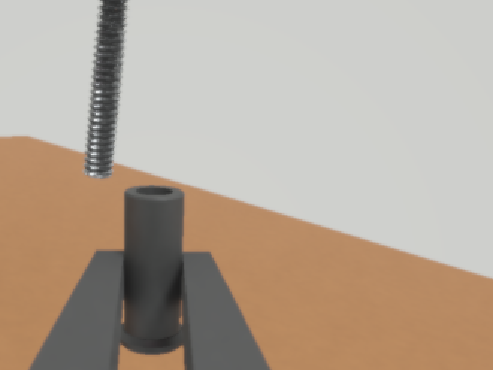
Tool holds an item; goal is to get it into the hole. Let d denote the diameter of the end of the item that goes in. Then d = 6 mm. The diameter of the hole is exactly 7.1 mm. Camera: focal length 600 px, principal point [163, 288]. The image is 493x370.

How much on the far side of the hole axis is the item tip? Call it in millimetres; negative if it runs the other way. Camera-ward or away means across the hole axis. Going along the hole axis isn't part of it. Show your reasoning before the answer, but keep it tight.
Tip at [97, 174], hole at [154, 191]
Gap along the axis ≈ 1.4 mm
Pushed straight in, it lands at [97, 181]
Its miss has a component of 9.6 px away from the camera
Scale that way ≈ 1.11 px/mm
Offset = 9.6 / 1.11 = 8.6 mm
Final answer: 8.6
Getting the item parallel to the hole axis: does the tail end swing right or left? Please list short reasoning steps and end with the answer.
Tip at [97, 174]
20 mm back along its center line: [107, 68]
If it were straight, that would be at [95, 66]
The difference has a component of 12.4 px right
At about 5.48 px/mm, that's 12.4 / 5.48 = 2.3 mm
Its tail end leans asin(2.3 / 20) = 7° that way, so its tip points left
Final answer: Left
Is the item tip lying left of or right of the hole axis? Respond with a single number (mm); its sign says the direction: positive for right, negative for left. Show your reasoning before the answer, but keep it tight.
Tip at [97, 174], hole at [154, 191]
Gap along the axis ≈ 1.4 mm
Pushed straight in, it lands at [97, 181]
Its miss has a component of 56.6 px left
Scale that way ≈ 5.22 px/mm
Offset = 56.6 / 5.22 = 10.8 mm
Final answer: -10.8
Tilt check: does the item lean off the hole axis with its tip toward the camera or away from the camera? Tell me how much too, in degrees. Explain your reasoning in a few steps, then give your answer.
If it were straight, the item would be seen about 79° from end-on
It's seen about 72° from end-on
Its tail end leans 79 - 72 = 7° toward the camera, so its tip points away from the camera
Final answer: 7° away
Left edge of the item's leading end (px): [82, 172]
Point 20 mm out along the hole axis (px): [156, 77]
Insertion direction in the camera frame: [-0.02, 0.93, 0.37]
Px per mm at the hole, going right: 5.4
